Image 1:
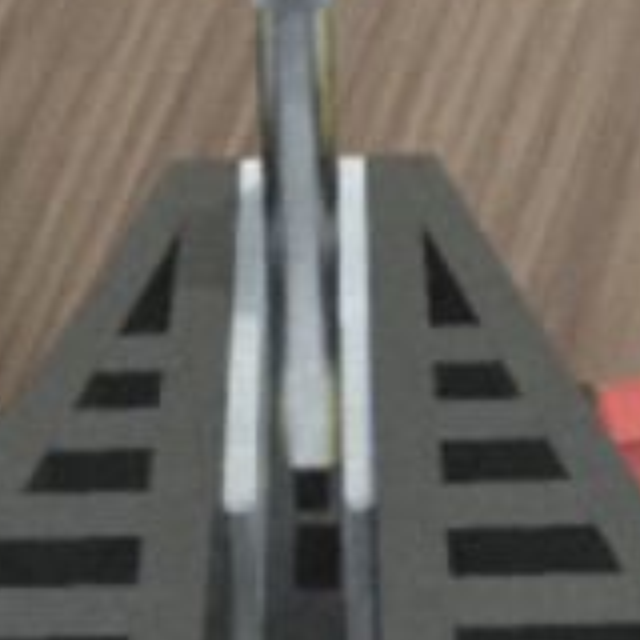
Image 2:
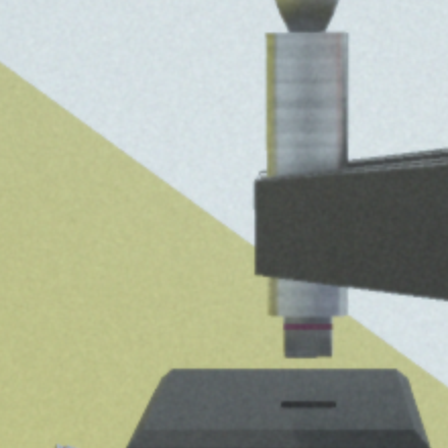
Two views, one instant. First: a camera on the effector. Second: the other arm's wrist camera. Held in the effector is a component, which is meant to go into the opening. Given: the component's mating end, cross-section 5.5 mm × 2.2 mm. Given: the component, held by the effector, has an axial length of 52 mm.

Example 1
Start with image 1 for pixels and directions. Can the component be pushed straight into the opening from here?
Yes. It's lined up and straight, so slide it straight in.

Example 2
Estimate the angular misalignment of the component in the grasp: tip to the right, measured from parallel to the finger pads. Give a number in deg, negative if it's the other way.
0

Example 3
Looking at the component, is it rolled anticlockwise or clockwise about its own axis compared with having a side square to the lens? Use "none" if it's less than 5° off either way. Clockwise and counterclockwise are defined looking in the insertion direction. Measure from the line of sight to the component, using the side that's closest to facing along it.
none
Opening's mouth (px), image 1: x=316, y=556
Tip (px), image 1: x=313, y=483
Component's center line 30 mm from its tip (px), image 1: x=296, y=59
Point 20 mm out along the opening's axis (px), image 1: x=305, y=289
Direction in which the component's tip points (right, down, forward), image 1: [0.03, 0.92, 0.39]
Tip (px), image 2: x=308, y=355
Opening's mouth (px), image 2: x=308, y=404
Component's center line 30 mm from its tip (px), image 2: x=307, y=84
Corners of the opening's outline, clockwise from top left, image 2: x=281, y=401, x=335, y=401, x=336, y=407, x=280, y=407
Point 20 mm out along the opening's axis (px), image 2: x=307, y=228
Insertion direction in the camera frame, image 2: [0.01, 0.98, 0.18]
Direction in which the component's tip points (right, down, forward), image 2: [0.01, 0.98, 0.18]
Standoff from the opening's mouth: 5.6 mm
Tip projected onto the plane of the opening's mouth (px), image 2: x=308, y=404
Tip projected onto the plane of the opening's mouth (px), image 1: x=316, y=556
